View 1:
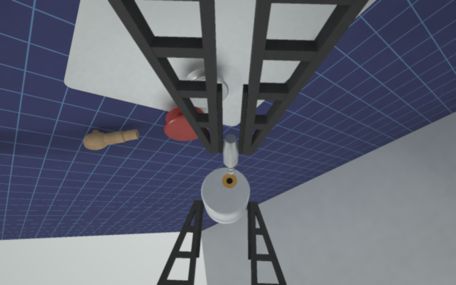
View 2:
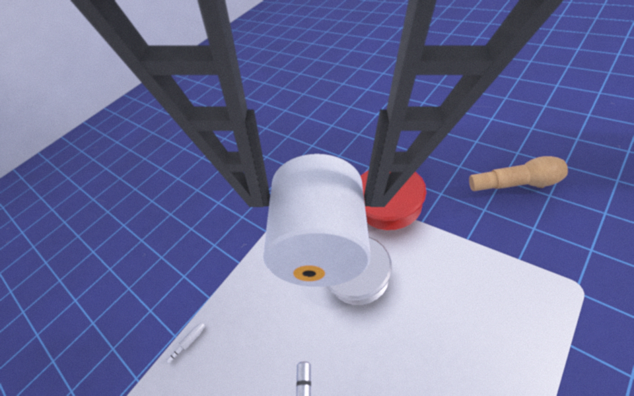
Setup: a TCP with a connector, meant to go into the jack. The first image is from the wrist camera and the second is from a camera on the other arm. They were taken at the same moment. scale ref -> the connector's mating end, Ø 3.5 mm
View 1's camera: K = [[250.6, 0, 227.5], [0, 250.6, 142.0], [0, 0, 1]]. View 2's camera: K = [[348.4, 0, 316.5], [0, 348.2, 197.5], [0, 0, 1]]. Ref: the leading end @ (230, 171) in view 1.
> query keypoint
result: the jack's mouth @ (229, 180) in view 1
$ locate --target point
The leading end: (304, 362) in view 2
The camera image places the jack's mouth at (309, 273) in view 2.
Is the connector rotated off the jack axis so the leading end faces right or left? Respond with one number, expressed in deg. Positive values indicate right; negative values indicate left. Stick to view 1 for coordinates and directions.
0

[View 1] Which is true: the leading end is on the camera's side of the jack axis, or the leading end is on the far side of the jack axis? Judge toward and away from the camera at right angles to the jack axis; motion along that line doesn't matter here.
Camera's side

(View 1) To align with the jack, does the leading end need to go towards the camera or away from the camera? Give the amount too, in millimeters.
4 mm away
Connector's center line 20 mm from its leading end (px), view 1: (230, 155)
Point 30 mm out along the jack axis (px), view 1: (229, 162)
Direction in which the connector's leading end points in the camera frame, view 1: [0.01, 0.50, 0.87]
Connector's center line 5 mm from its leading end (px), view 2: (303, 385)
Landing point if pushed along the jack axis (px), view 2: (306, 266)
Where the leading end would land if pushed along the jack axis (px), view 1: (230, 187)

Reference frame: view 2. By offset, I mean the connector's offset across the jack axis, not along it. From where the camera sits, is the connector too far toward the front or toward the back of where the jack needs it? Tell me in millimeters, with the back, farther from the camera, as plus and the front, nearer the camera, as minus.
-4 mm

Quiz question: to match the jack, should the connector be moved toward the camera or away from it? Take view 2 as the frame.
Away from it
